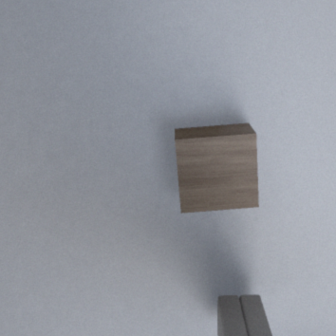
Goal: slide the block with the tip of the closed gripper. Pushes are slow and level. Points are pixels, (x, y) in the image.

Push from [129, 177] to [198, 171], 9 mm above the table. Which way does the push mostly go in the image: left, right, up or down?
right

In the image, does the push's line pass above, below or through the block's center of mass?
Through it

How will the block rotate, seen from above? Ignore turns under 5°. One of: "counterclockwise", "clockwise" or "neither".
neither
